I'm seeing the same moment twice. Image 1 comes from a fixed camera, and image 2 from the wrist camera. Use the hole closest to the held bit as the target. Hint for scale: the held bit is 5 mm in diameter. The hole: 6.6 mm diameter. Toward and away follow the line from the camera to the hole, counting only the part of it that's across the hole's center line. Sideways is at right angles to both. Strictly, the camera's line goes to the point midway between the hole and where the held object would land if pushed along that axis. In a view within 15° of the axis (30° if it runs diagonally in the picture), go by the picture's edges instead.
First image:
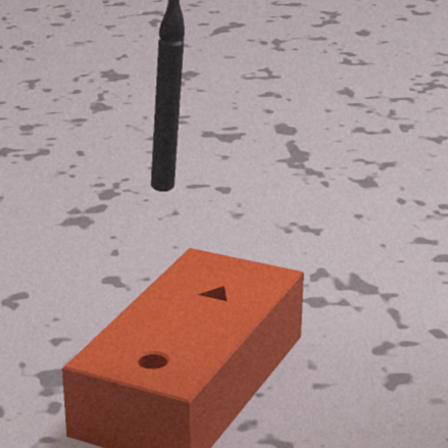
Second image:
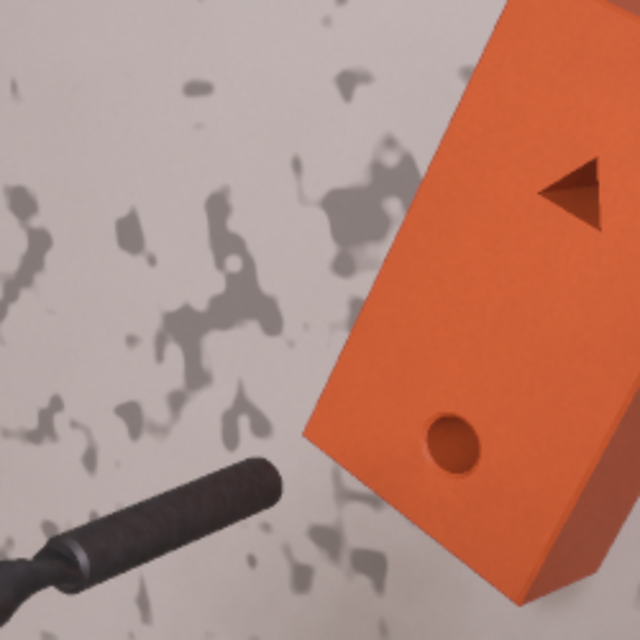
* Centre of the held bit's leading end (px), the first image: [162, 187]
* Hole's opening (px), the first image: [152, 359]
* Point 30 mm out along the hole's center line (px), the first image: [149, 239]
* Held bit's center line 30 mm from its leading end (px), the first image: [170, 49]
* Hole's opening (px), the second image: [450, 445]
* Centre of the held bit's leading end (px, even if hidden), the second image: [262, 481]
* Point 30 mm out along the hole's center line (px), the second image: [298, 491]
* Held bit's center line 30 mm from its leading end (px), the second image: [76, 560]
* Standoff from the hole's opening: 4.0 cm
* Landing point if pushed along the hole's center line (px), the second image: [473, 419]
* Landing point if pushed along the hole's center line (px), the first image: [165, 351]
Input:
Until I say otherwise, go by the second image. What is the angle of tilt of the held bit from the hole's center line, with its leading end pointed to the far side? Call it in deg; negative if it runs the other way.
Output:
+2.8
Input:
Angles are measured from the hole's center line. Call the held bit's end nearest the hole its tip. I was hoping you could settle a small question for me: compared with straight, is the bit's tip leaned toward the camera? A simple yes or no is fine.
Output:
No
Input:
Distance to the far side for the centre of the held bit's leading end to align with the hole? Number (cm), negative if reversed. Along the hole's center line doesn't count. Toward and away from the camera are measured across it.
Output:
+0.4
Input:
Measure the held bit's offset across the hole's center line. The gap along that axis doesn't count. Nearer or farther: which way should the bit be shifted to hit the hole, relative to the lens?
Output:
Farther
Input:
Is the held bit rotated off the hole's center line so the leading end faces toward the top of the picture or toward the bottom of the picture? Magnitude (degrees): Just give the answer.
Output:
Up, 3.7°
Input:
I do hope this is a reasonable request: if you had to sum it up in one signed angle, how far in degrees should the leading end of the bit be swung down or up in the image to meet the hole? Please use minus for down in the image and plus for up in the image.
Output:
-3.7°
